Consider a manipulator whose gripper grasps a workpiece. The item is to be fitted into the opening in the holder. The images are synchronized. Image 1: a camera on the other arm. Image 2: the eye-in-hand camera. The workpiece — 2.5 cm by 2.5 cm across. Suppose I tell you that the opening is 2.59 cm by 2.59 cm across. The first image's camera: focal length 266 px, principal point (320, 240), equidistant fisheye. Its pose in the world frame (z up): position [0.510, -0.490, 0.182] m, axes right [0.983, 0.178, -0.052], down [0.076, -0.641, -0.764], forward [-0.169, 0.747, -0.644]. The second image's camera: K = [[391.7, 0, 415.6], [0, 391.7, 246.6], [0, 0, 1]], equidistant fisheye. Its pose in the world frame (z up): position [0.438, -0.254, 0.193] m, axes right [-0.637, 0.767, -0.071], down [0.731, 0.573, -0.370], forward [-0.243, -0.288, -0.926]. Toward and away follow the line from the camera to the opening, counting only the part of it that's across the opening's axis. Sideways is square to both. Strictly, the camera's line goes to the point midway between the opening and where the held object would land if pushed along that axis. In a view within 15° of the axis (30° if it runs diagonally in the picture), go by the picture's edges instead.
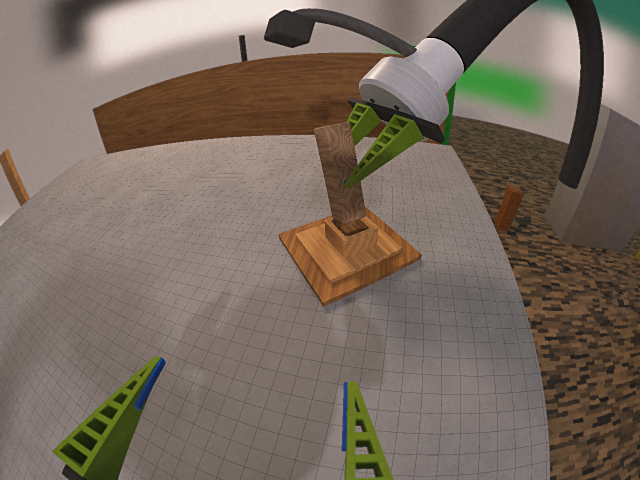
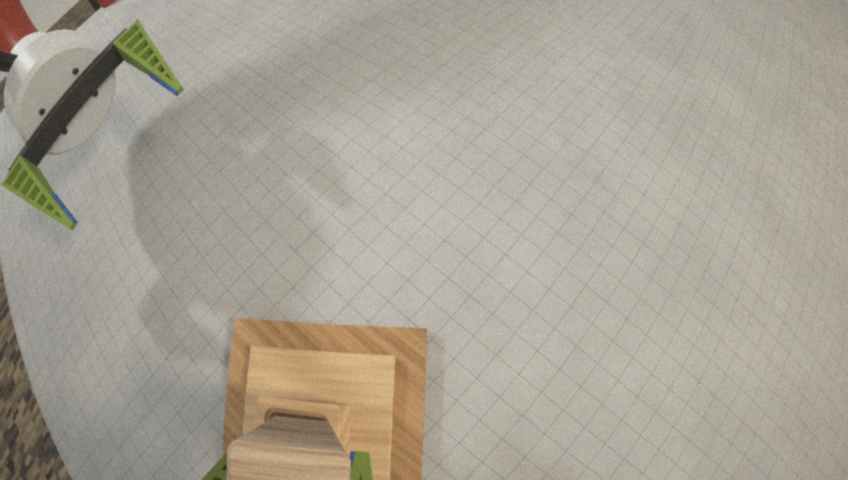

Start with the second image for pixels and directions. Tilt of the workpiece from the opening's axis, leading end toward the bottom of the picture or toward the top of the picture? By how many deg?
up, 7°
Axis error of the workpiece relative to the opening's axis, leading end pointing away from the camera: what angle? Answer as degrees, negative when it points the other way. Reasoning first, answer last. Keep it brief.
Leading end at (300, 447)
50 mm back along its center line: (294, 470)
If it were straight, that would be at (242, 463)
The difference has a component of 43.7 px nearer to the camera
At about 2.93 px/mm, that's 43.7 / 2.93 = 14.9 mm
Its rear end leans asin(14.9 / 50) = 17° that way, so its leading end points further from the camera
Final answer: 17
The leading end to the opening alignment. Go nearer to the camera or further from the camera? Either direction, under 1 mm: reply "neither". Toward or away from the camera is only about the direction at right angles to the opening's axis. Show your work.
The second image: leading end at (300, 447), opening at (294, 443)
The first image: leading end at (349, 217), opening at (351, 223)
Let g be the gap along the axis, d the offset away from the second image's camera, and s the offset downward in the second image
s ≈ 2.2 mm
In the second image it looks -1.9 mm out along the axis: 0.38 g + 0.92 d - 0.02 s = -1.9
In the first image it looks 5.5 mm out along the axis: 0.8 g - 0.33 d + 0.5 s = 5.5
Solving: g = 4.0 mm, d = -3.7 mm
Final answer: further
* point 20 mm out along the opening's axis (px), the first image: (351, 205)
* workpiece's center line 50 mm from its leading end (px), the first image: (339, 166)
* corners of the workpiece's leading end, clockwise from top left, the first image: (333, 219), (353, 211), (366, 216), (345, 224)
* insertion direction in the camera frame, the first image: [0.05, 0.76, 0.64]
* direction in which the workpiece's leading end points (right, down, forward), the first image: [0.21, 0.90, 0.39]
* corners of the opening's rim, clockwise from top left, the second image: (268, 410), (324, 418), (321, 477), (265, 467)
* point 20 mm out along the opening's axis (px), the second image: (275, 448)
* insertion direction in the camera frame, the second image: [0.07, 0.37, 0.93]
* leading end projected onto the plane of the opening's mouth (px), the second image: (303, 446)
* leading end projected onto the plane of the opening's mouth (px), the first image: (349, 221)
